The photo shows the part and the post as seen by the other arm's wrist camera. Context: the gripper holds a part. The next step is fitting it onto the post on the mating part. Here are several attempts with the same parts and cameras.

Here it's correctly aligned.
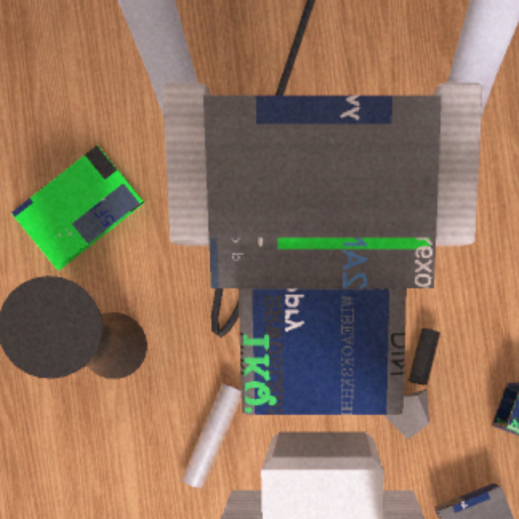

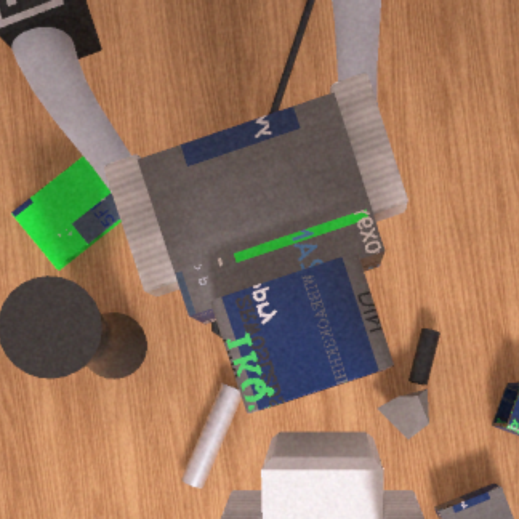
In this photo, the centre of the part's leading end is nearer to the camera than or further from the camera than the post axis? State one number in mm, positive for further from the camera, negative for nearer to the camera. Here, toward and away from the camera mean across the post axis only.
4.9
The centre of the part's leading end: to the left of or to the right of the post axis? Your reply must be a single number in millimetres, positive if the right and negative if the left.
-0.1
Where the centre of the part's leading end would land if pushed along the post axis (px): (322, 438)

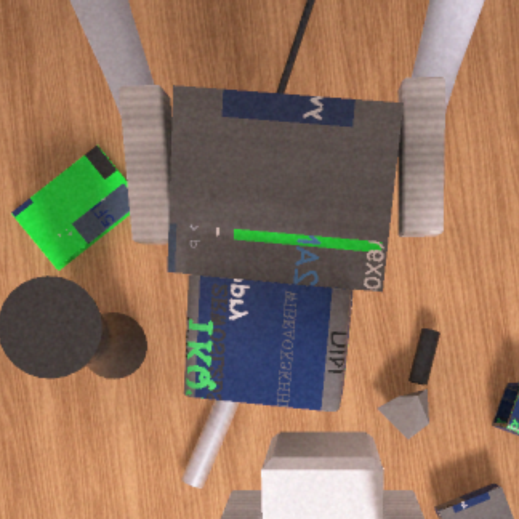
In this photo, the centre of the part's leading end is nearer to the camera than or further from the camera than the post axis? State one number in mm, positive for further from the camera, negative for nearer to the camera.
3.9
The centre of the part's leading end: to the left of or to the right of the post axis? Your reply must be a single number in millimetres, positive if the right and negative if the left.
-11.2
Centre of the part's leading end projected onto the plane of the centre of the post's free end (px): (272, 439)

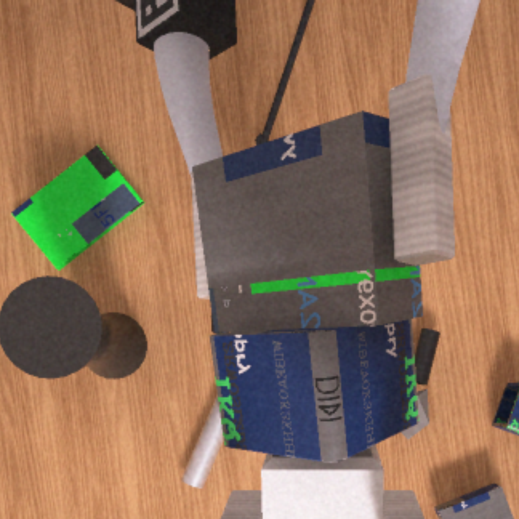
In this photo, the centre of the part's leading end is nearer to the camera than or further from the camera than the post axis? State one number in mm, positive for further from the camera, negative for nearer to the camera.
-2.1
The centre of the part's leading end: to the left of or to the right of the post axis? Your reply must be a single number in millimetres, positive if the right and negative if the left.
0.1
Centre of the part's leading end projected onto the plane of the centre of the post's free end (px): (323, 446)

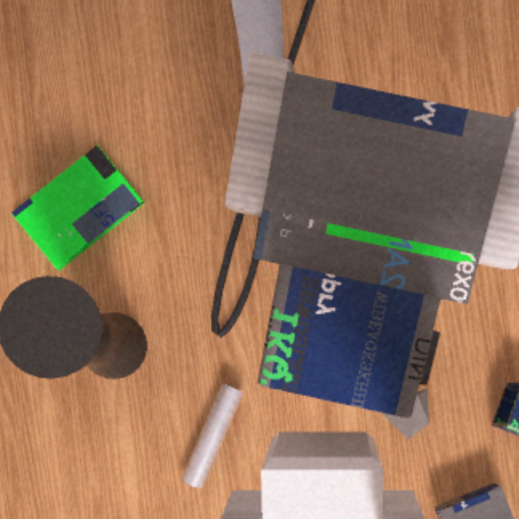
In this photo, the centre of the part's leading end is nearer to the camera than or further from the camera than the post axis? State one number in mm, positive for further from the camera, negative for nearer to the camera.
2.7
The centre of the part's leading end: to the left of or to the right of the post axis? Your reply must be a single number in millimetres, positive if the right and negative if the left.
3.1
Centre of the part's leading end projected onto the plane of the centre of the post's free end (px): (336, 440)
